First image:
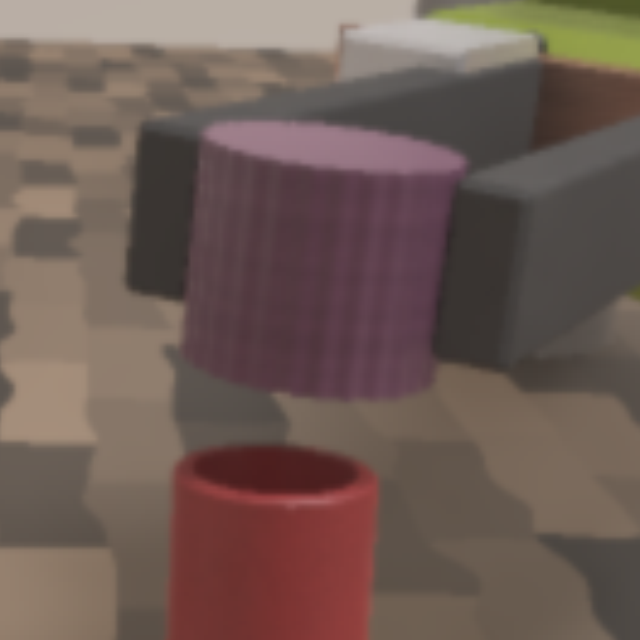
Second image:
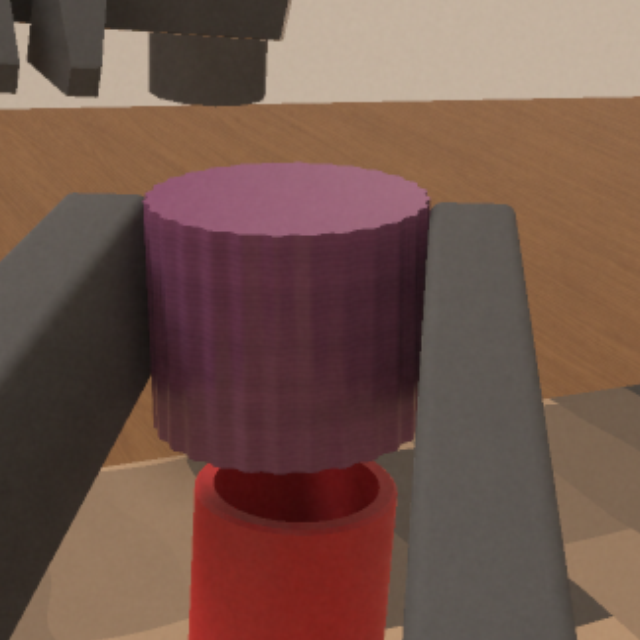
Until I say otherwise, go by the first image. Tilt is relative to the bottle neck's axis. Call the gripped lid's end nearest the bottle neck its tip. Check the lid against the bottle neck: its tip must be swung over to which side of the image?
Right
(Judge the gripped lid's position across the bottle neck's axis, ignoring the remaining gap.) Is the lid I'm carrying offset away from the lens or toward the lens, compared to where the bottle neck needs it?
It's offset away from the lens.
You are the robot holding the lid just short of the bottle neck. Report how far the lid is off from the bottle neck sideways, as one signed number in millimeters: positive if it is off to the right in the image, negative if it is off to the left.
+2.7 mm
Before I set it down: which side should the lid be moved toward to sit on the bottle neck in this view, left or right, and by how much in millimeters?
Left, 2.7 millimeters
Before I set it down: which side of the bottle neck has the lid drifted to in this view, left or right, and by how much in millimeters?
Right, 2.7 millimeters
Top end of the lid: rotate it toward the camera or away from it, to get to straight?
Away
